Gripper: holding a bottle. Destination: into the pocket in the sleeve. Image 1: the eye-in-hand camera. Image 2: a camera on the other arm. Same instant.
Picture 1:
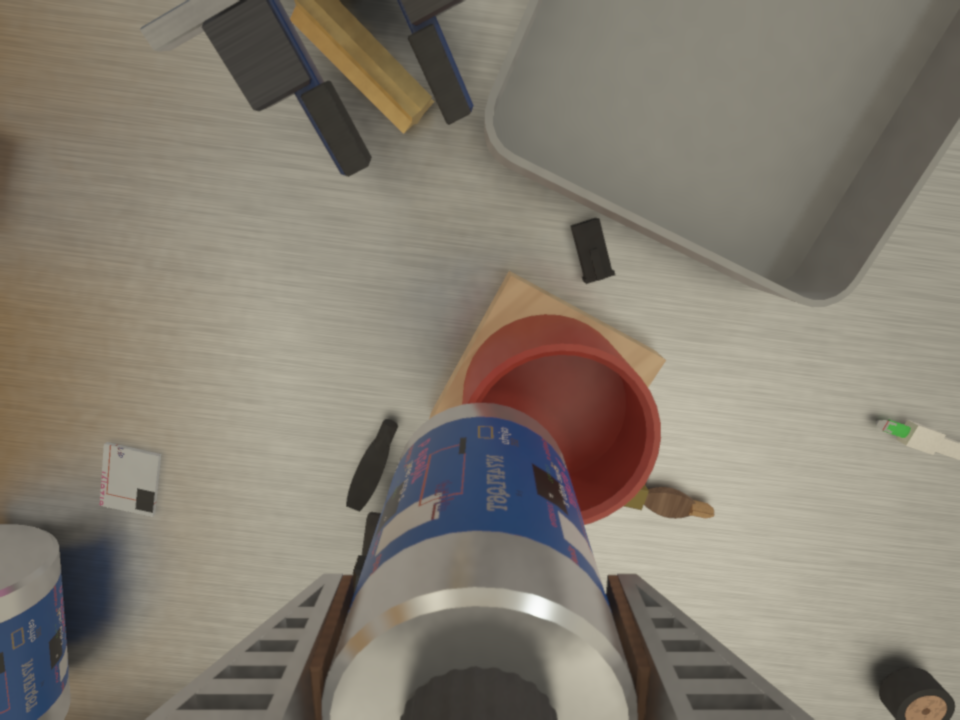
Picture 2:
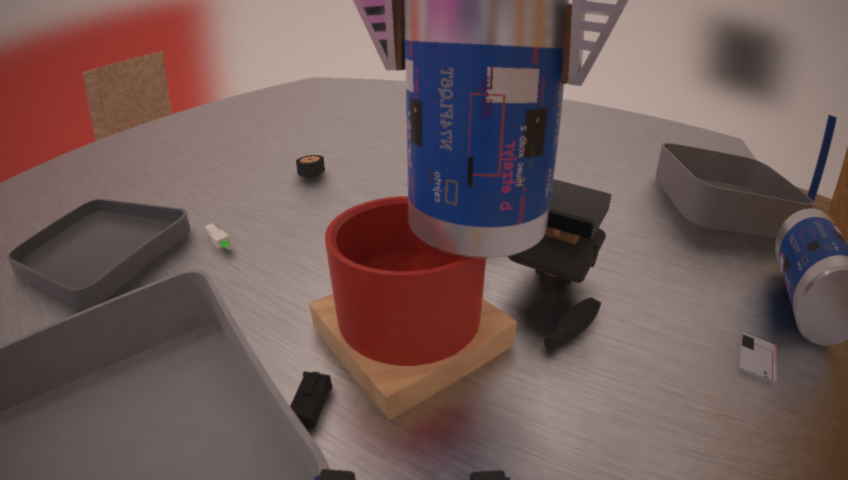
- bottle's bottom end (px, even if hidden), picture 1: (481, 480)
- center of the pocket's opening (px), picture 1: (560, 441)
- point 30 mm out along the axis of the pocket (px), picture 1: (575, 487)
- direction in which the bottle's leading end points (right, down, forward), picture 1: [0.01, -0.27, 0.96]
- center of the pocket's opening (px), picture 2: (406, 228)
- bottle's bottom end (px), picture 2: (477, 223)
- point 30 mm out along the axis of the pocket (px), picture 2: (404, 157)
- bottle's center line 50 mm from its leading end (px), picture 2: (483, 101)
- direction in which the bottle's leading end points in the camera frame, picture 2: [0.01, 0.86, 0.51]
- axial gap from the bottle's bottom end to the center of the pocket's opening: 1.4 mm
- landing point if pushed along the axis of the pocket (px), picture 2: (477, 226)
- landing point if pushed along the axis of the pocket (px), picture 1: (481, 477)

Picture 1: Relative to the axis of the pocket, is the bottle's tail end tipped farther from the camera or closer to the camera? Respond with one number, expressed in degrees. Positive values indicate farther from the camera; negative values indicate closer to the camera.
-1

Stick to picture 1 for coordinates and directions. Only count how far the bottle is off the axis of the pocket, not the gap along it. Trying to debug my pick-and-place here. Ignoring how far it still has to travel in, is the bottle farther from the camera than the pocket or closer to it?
Farther

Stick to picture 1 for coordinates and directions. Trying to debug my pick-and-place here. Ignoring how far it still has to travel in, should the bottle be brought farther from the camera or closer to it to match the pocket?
Closer

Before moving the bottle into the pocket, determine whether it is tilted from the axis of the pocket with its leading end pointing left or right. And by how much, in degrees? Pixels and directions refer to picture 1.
0°

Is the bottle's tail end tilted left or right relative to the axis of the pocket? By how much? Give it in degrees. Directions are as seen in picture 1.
0°

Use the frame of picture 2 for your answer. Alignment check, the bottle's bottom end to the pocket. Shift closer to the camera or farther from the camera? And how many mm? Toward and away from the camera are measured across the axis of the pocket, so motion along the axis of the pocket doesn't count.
closer, 2.7 mm

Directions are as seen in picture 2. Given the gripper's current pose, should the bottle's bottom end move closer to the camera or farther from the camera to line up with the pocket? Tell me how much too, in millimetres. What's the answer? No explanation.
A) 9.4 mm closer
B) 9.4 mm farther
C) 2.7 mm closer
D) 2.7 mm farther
C
